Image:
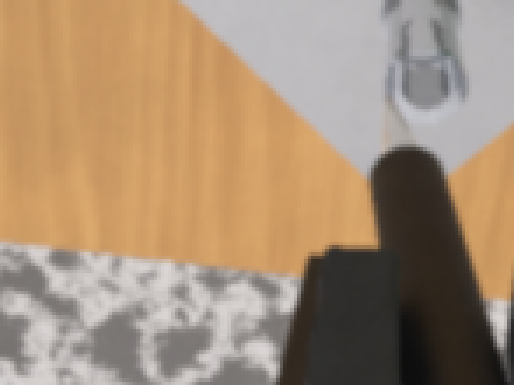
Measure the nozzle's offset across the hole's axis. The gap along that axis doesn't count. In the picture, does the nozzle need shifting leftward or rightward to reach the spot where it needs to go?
It needs shifting rightward.

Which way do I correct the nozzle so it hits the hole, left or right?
right

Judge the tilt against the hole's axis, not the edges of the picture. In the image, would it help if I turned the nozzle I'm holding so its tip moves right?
Yes
